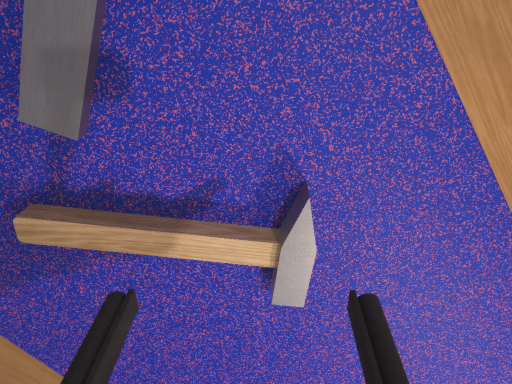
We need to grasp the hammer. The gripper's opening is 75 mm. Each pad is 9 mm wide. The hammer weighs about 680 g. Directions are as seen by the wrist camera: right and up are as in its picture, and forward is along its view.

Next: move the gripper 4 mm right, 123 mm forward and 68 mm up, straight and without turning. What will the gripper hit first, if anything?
Nothing

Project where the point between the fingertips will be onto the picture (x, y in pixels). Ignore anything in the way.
(254, 148)

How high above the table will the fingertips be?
29 mm
